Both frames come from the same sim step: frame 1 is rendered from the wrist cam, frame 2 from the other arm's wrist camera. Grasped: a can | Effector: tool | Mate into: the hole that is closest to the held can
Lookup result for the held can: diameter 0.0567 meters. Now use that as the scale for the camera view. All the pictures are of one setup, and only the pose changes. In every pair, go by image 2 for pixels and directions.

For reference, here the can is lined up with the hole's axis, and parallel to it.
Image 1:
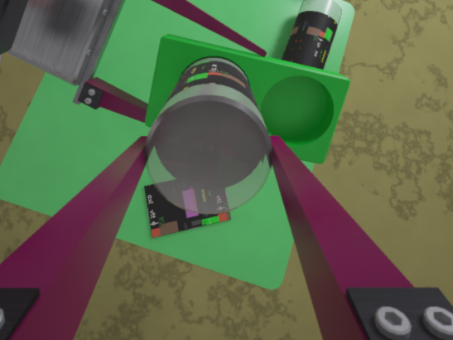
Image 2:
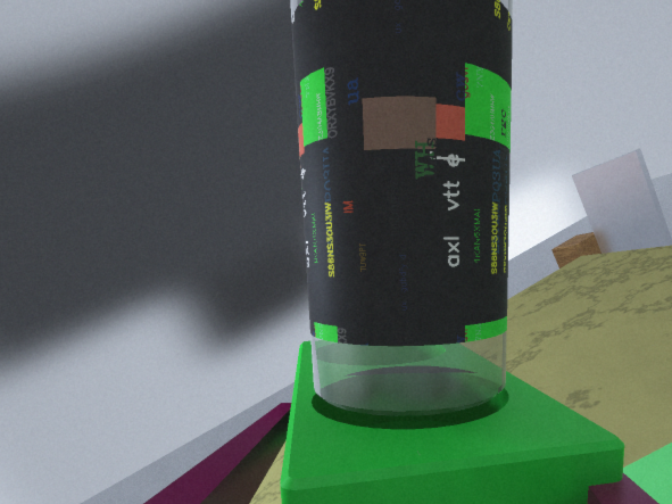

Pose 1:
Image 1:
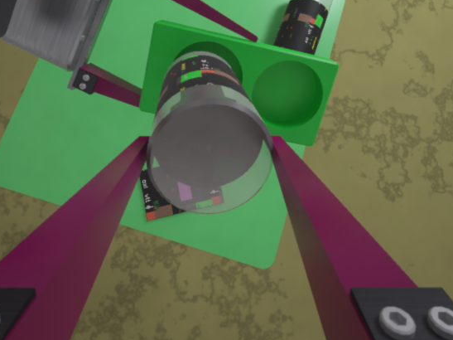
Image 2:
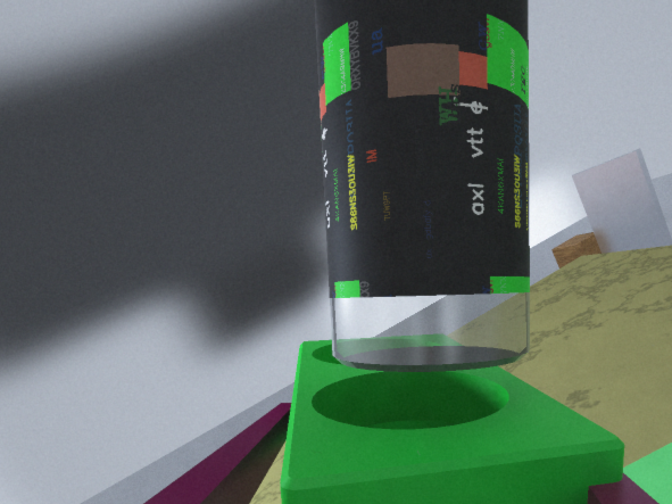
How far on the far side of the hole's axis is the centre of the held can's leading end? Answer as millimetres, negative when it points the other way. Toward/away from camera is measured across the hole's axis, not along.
-2.3
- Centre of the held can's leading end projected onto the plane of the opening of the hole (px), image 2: (431, 395)
